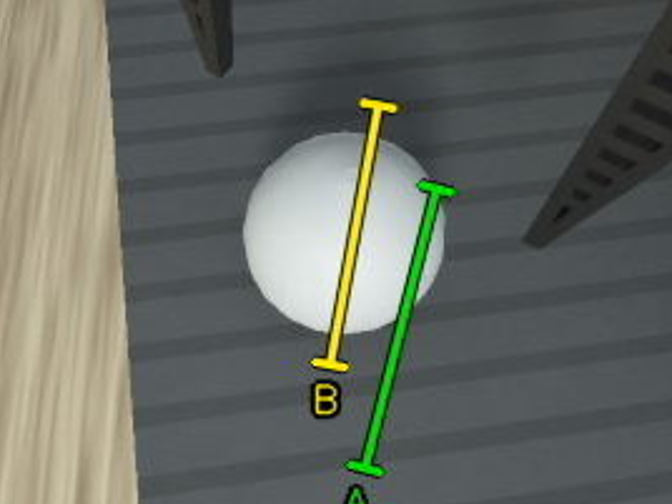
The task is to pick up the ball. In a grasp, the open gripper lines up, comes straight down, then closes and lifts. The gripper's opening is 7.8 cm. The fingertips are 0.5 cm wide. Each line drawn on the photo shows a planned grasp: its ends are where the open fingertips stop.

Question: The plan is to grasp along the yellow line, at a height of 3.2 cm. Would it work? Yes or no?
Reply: Yes
